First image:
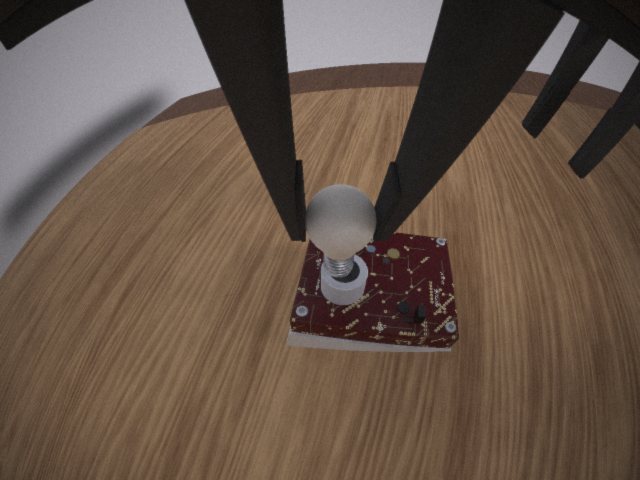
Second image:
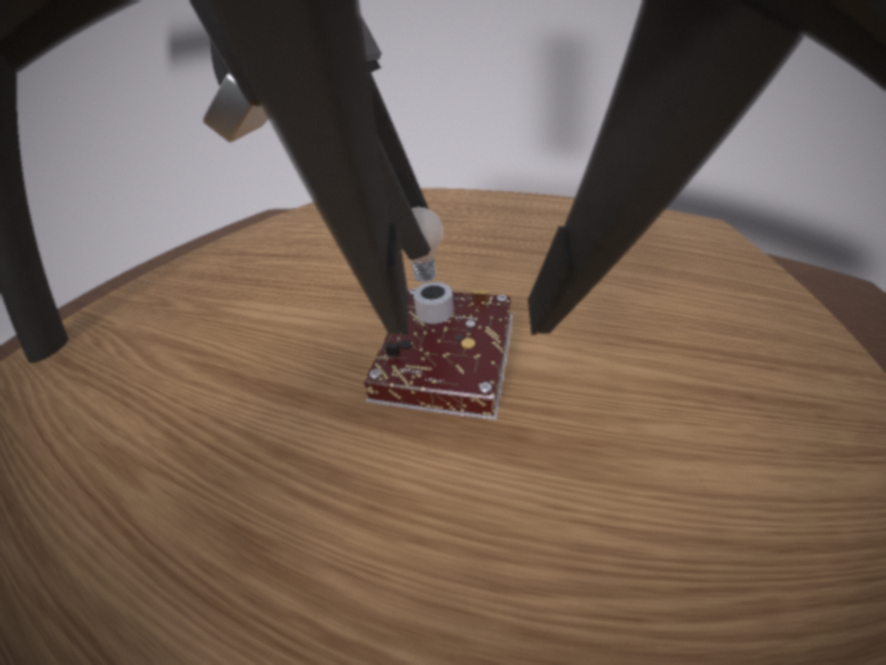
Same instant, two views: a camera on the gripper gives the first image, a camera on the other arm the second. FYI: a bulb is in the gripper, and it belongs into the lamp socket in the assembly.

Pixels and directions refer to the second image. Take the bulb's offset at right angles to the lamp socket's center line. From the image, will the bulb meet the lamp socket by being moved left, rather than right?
No

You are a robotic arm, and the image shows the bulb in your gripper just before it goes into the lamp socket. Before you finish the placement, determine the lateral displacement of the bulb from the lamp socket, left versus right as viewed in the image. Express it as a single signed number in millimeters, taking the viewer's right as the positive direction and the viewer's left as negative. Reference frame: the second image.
-4 mm

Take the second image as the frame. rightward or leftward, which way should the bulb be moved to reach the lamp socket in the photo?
rightward

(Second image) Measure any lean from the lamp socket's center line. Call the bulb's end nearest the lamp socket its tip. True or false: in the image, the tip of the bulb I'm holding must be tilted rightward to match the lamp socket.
False

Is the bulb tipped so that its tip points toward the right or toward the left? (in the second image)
Its tip points toward the right.

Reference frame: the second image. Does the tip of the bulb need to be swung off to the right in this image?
No.

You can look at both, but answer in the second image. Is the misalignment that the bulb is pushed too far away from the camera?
Yes

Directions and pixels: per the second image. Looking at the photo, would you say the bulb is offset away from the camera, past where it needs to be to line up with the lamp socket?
Yes
